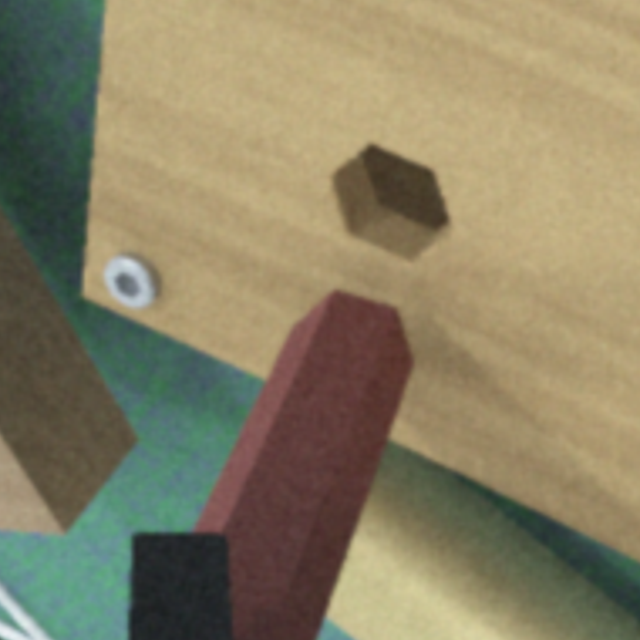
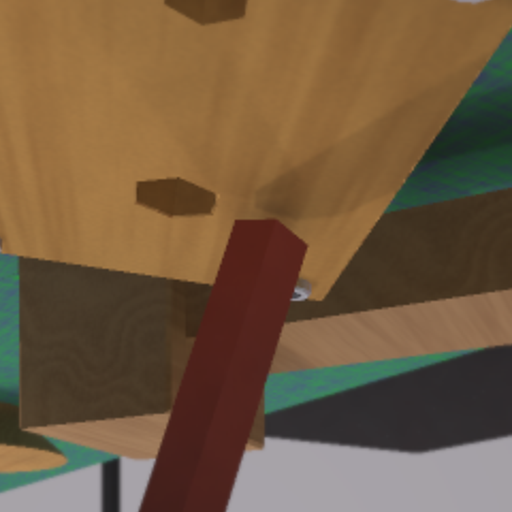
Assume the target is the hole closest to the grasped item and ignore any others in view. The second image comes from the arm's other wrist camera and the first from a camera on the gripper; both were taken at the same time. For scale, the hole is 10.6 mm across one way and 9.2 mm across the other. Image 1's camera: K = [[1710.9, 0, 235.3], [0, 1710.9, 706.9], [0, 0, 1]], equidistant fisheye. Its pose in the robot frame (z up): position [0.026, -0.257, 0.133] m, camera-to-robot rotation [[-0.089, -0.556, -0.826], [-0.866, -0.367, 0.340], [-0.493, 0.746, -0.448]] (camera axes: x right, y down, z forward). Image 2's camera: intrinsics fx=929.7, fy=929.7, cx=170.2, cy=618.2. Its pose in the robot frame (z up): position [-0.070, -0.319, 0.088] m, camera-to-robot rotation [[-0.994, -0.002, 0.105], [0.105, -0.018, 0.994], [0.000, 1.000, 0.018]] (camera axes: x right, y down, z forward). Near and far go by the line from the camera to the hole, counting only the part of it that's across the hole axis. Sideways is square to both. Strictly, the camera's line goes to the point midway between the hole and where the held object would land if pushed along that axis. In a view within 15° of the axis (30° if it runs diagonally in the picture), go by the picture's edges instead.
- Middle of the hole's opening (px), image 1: (390, 205)
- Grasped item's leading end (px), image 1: (353, 344)
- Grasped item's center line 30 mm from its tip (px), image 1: (263, 559)
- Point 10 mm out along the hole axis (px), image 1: (332, 270)
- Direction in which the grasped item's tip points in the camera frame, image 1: [0.25, -0.64, 0.73]
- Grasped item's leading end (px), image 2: (267, 245)
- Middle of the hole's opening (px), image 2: (175, 199)
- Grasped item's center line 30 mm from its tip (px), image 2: (193, 476)
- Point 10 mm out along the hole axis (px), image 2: (164, 284)
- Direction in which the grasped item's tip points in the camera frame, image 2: [0.29, -0.93, 0.22]
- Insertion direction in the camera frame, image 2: [0.13, -0.99, -0.01]
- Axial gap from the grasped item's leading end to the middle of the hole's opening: 0.41 cm
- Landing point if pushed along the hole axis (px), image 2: (271, 210)
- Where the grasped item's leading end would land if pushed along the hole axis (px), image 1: (375, 317)
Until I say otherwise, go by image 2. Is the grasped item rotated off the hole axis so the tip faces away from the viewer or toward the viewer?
Away
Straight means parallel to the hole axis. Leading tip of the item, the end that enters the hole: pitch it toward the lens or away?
Toward the lens
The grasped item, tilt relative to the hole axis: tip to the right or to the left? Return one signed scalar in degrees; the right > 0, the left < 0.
+10
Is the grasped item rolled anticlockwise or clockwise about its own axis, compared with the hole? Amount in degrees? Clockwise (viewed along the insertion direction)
0 deg
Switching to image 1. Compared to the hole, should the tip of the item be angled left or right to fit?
Right.
